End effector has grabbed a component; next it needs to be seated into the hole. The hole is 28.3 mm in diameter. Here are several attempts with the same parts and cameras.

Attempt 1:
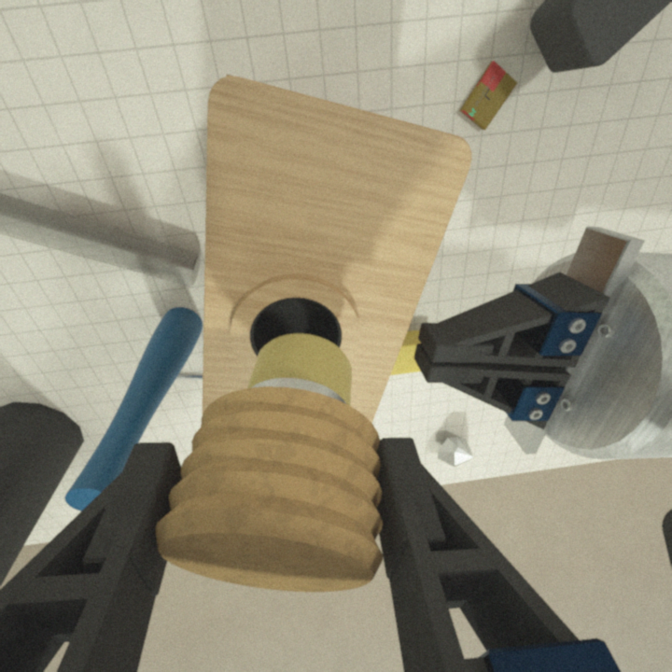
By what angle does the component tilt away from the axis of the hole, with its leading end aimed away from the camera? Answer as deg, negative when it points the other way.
-11.3

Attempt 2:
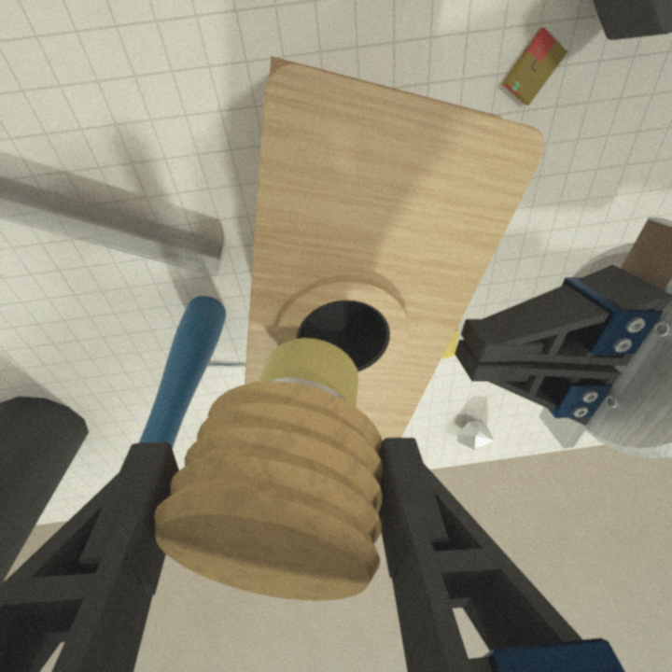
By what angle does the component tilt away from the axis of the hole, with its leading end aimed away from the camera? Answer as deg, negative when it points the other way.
-1.0

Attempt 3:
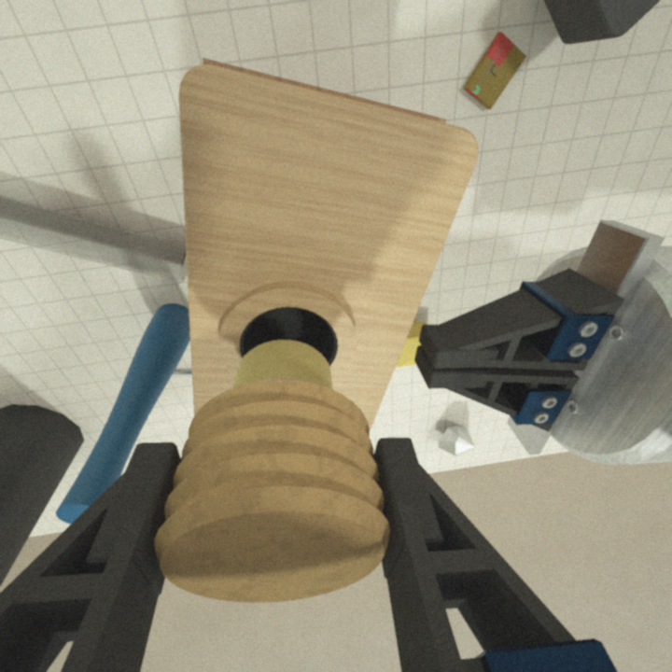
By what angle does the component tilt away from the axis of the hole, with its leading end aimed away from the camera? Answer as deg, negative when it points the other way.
-1.0

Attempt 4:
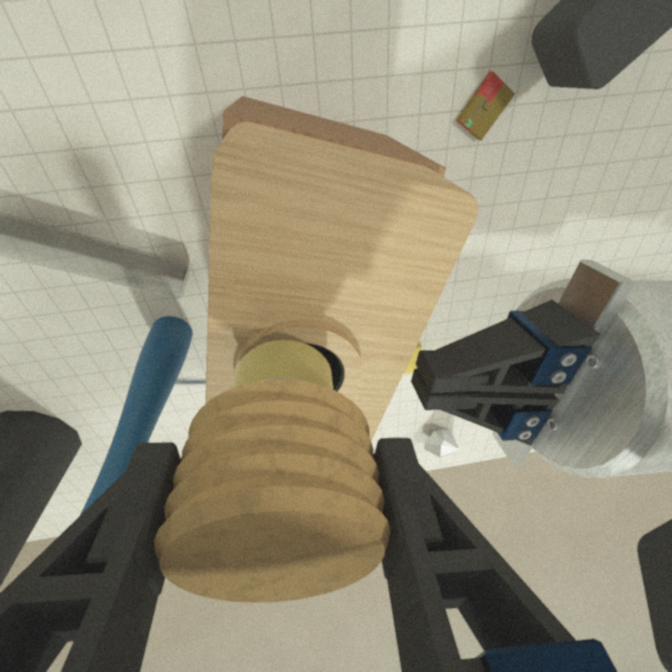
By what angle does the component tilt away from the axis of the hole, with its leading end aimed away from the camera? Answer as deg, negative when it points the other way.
0.3

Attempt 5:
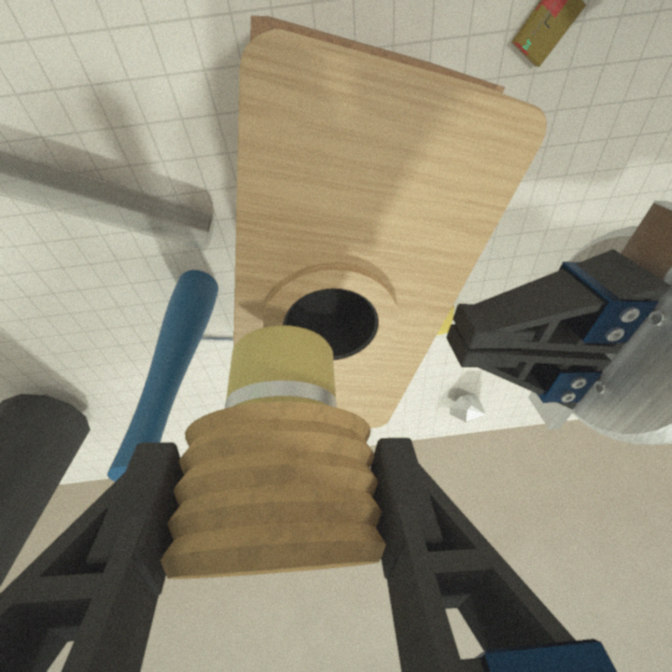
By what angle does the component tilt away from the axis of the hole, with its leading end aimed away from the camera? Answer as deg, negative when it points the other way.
-12.0

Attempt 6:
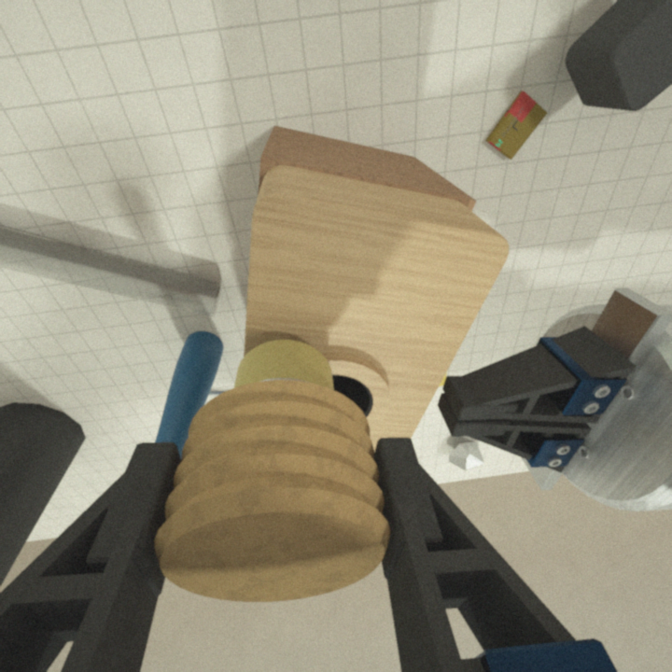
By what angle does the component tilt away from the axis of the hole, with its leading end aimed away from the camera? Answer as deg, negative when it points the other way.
0.0

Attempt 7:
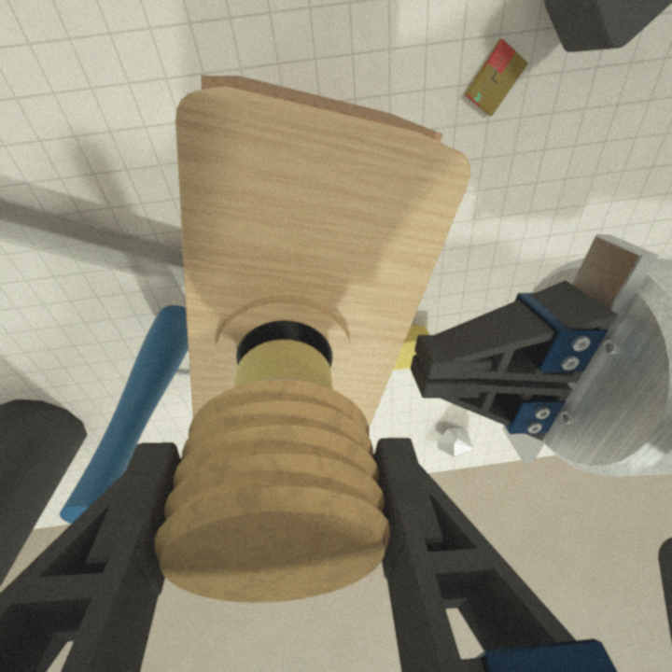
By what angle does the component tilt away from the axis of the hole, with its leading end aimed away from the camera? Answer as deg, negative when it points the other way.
0.0

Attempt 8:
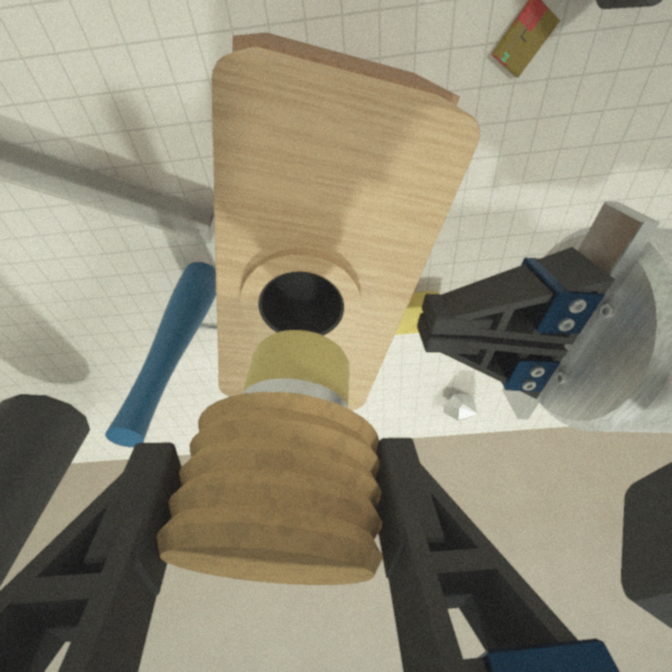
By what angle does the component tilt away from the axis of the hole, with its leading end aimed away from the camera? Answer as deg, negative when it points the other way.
-6.4
